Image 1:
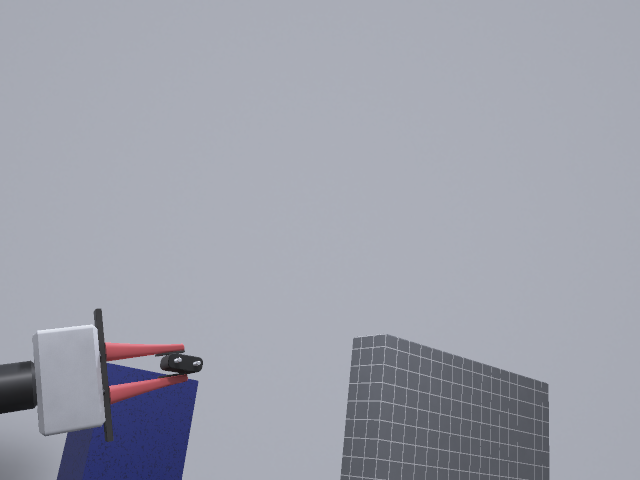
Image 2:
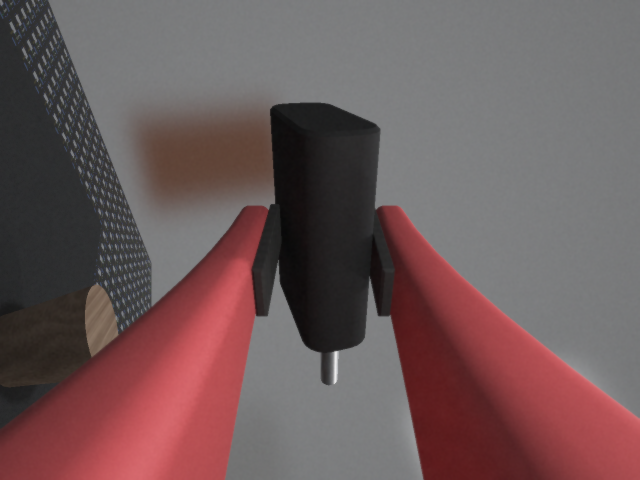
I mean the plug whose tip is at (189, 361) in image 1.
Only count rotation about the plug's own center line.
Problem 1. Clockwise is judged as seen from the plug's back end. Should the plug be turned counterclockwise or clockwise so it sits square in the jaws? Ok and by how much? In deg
17° clockwise
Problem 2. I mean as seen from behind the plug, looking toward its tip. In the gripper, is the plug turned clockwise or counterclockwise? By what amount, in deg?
17° counterclockwise
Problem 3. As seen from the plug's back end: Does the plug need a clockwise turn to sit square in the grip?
Yes
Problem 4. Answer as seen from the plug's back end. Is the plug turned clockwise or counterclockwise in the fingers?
Counterclockwise
